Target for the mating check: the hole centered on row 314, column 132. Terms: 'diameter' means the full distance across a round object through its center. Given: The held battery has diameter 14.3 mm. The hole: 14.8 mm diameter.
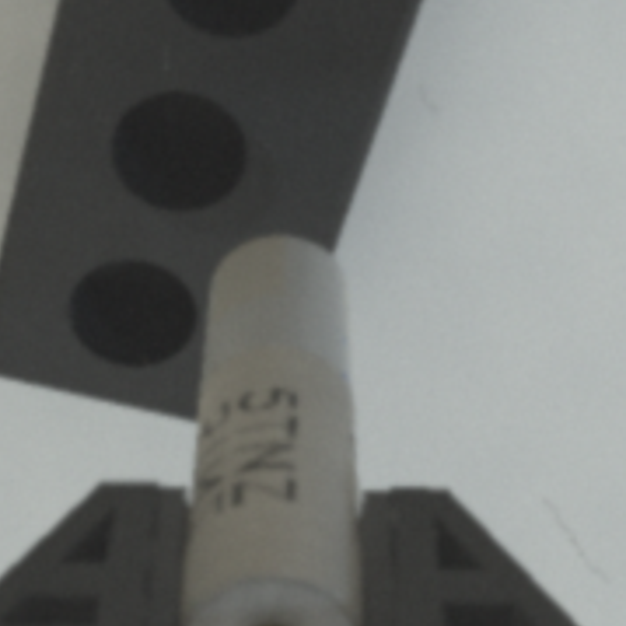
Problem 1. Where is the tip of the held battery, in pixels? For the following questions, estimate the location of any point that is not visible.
[280, 293]

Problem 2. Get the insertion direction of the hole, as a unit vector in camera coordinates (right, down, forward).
[-0.02, -0.48, 0.88]

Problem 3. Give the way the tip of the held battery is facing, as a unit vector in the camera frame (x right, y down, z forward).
[-0.02, -0.48, 0.88]

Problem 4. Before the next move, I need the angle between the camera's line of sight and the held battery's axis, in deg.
32

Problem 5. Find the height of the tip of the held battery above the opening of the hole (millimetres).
15.3

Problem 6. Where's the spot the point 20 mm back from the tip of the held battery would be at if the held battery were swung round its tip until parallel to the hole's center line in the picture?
[277, 410]

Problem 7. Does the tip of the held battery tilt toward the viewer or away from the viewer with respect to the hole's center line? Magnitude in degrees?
0°

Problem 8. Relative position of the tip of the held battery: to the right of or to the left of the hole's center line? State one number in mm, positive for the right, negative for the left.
15.7

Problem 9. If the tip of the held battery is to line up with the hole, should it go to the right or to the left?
left

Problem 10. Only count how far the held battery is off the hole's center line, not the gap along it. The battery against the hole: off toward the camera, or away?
toward the camera

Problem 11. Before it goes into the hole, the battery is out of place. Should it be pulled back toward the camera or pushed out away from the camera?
Pushed out

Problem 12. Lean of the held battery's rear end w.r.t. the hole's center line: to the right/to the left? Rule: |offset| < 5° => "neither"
neither
